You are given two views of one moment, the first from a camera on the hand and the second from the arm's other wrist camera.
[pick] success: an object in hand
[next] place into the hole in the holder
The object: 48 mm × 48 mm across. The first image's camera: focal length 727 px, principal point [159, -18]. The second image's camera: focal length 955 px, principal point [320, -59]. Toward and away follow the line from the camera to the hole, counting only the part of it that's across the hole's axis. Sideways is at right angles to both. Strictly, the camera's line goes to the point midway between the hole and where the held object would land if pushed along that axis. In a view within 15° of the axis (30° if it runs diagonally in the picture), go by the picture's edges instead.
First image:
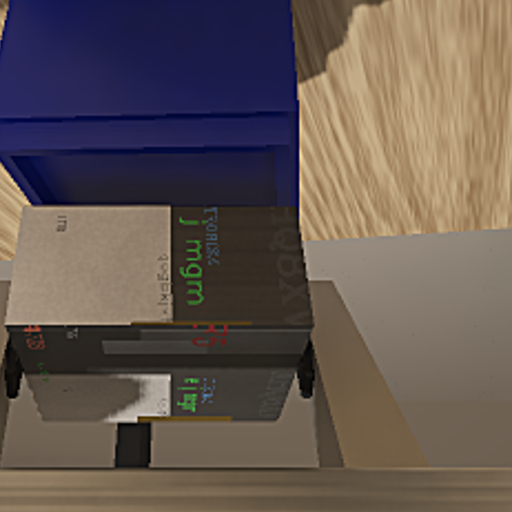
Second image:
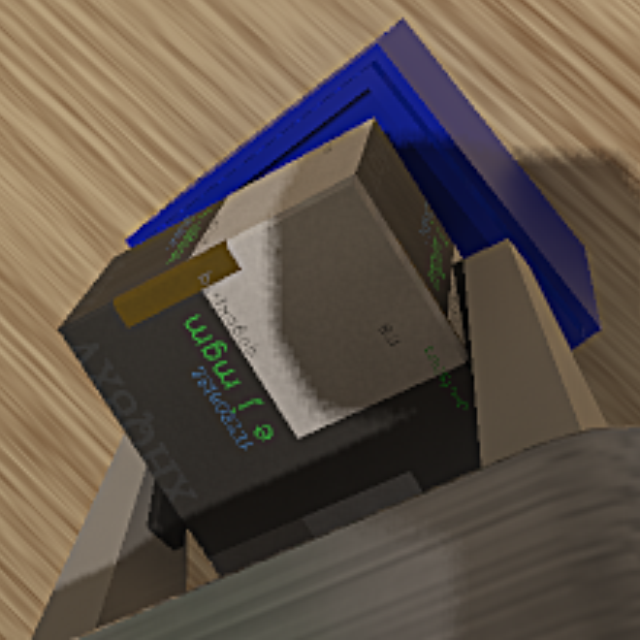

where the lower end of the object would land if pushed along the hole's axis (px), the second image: [337, 290]
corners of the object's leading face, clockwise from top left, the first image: [27, 205], [291, 205], [265, 312], [54, 312]
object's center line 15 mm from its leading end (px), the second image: [304, 381]
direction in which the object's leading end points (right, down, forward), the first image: [0.00, -0.70, 0.72]
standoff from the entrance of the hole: 1.14 cm
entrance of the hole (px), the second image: [345, 295]

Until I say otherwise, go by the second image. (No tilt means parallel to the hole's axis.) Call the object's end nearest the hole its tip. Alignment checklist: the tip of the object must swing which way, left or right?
right

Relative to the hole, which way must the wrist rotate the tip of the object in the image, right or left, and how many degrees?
Right, 4 degrees

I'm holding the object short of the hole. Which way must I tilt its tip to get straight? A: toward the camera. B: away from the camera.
B

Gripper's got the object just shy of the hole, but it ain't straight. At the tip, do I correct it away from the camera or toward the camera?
Away

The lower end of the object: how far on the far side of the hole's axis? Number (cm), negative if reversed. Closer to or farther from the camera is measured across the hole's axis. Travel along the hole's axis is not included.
-0.01
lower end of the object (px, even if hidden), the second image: [323, 320]
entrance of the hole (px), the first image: [158, 205]
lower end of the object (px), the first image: [159, 264]
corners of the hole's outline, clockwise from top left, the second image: [148, 257], [368, 88], [561, 336], [323, 497]
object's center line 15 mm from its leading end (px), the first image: [159, 344]

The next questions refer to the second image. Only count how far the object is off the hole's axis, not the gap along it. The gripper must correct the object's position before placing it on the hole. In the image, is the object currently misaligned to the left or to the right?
To the left

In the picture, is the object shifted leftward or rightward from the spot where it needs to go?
It's shifted leftward.

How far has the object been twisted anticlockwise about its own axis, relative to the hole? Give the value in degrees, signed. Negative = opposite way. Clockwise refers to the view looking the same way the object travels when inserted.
-8
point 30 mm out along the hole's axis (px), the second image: [306, 385]
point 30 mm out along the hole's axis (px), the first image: [149, 367]
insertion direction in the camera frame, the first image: [0.05, -0.78, 0.62]
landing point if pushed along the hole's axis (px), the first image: [162, 208]

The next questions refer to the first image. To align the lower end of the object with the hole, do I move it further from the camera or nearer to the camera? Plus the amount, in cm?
0.13 cm nearer

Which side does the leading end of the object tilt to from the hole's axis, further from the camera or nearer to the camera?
further
